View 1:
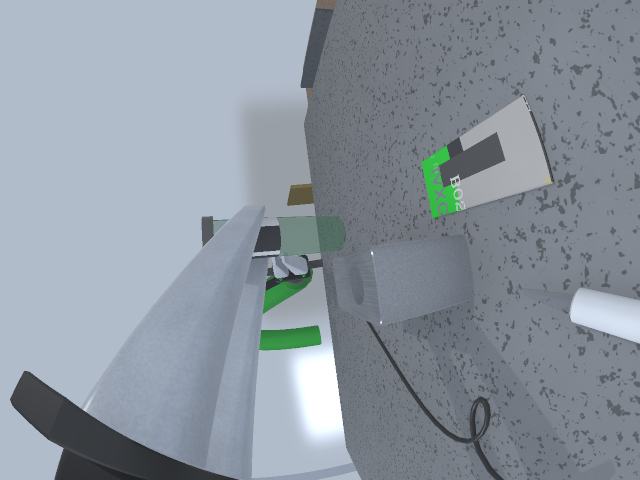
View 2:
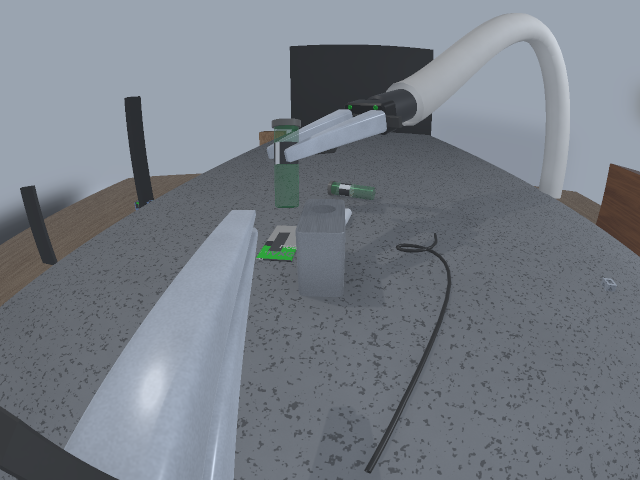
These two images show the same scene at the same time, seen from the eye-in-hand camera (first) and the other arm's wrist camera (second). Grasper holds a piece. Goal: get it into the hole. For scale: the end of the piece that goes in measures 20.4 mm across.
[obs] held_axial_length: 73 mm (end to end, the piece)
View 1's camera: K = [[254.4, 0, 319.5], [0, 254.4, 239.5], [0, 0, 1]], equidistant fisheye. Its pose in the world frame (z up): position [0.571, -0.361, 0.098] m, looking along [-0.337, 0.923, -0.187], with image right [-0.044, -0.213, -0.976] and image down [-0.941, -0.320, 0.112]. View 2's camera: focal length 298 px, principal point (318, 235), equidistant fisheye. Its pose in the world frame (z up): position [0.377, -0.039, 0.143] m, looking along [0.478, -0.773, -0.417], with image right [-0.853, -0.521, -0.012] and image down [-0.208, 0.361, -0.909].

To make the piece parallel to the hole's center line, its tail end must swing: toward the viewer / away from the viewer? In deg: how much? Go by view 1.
13° away

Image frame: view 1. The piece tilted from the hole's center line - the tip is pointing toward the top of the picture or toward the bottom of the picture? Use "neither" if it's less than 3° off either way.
neither

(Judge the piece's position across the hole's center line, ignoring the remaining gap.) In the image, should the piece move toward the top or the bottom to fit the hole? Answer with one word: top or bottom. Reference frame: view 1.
bottom

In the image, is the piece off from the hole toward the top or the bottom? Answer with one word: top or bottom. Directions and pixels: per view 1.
top

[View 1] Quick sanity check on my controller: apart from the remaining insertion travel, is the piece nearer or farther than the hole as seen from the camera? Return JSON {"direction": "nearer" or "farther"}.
{"direction": "farther"}

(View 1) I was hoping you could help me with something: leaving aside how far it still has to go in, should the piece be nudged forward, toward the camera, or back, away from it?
forward
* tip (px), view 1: (337, 233)
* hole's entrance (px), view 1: (356, 285)
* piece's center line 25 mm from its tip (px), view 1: (295, 235)
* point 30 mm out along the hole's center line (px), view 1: (301, 293)
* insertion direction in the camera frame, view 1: [0.98, -0.11, 0.19]
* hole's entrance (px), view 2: (323, 209)
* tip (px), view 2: (287, 207)
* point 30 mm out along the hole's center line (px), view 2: (323, 175)
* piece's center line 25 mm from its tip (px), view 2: (286, 177)
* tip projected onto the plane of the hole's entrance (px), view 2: (287, 211)
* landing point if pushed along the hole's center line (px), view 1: (344, 232)

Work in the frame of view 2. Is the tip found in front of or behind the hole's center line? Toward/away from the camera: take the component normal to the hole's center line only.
in front
